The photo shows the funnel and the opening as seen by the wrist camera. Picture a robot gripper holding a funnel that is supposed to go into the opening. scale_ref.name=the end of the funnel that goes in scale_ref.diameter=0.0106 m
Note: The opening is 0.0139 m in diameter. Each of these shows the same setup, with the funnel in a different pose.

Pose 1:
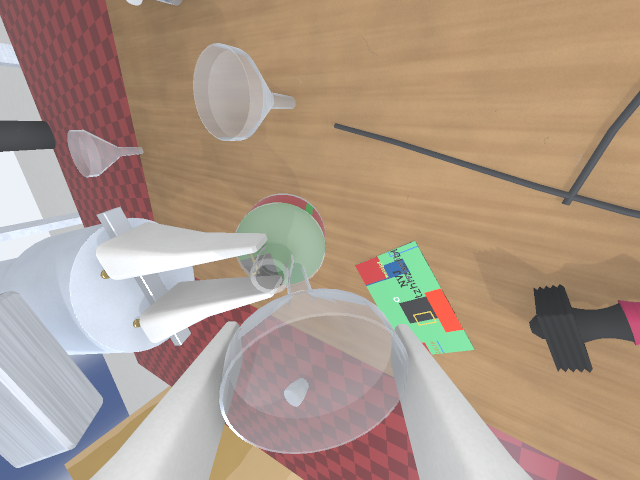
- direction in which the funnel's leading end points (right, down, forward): [-0.18, -0.38, 0.91]
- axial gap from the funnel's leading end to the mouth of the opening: 0.12 cm

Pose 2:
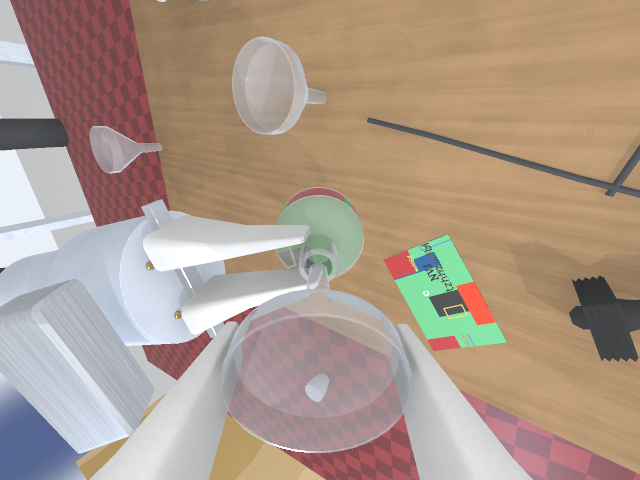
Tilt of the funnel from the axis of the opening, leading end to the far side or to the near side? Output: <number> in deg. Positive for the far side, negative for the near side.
0
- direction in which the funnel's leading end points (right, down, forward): [0.00, -0.38, 0.93]
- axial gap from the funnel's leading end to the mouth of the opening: 0.36 cm

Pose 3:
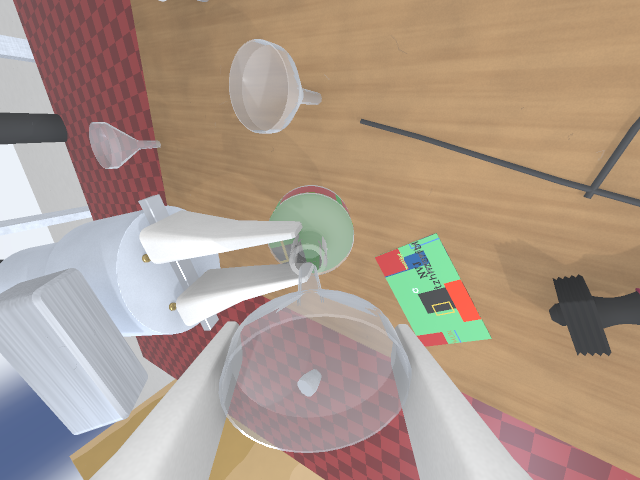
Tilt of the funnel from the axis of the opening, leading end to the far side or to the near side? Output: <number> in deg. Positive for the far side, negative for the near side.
0
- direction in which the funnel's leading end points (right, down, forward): [-0.08, -0.38, 0.92]
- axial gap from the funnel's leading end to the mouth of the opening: 0.98 cm

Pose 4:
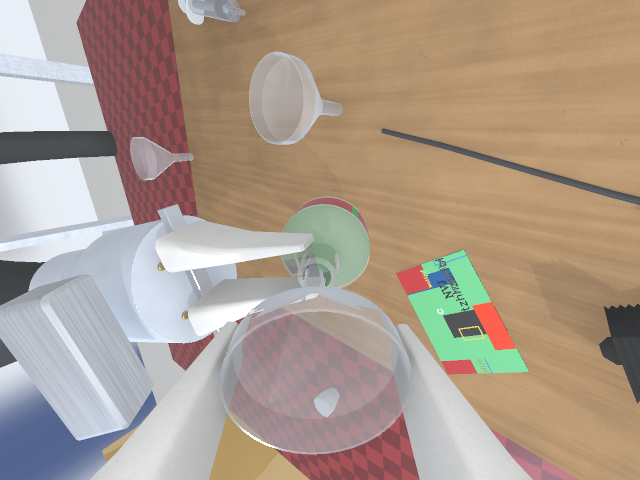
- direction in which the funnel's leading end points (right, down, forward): [-0.03, -0.35, 0.94]
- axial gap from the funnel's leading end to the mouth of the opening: 0.08 cm

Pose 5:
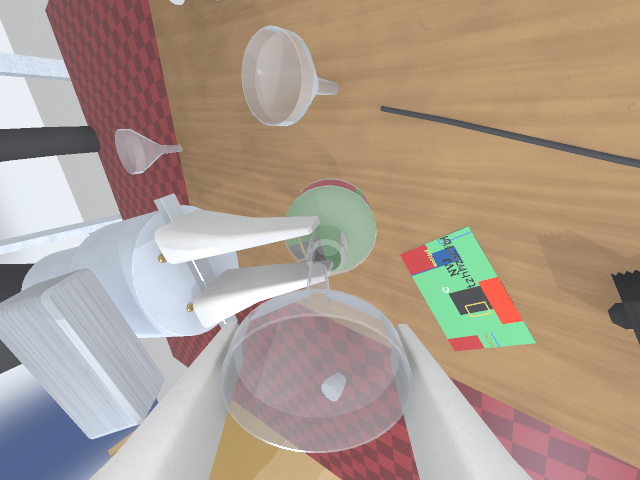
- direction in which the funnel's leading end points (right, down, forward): [0.00, -0.38, 0.93]
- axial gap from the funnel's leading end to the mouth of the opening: 0.11 cm

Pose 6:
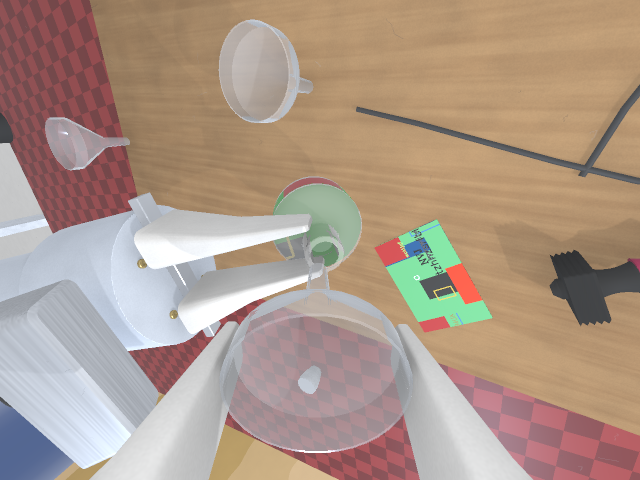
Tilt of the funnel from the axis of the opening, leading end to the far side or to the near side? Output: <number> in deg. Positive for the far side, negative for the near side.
2
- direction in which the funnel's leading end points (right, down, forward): [0.00, -0.38, 0.93]
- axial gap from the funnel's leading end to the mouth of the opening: 0.52 cm

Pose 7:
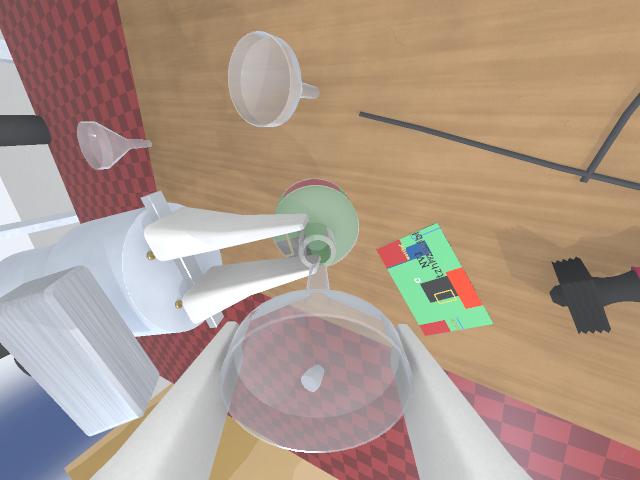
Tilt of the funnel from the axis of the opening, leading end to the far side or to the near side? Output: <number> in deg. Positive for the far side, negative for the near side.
0
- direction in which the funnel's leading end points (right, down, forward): [0.00, -0.38, 0.93]
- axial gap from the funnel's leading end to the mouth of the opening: 1.18 cm

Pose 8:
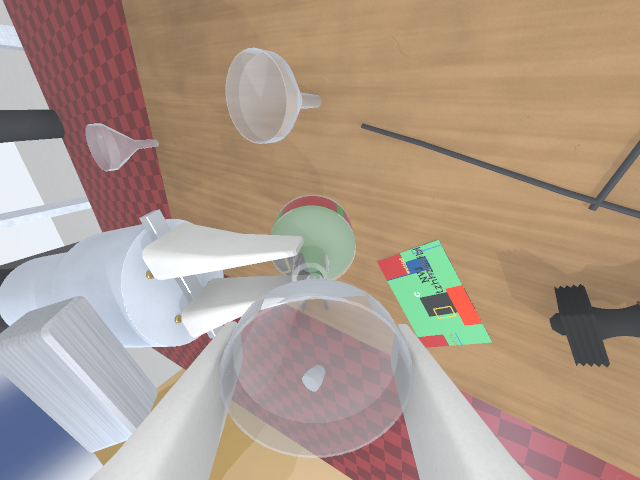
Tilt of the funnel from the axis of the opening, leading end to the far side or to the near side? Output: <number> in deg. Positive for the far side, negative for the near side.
10
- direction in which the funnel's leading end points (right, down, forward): [-0.03, -0.26, 0.97]
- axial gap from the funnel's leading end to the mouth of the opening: 0.71 cm
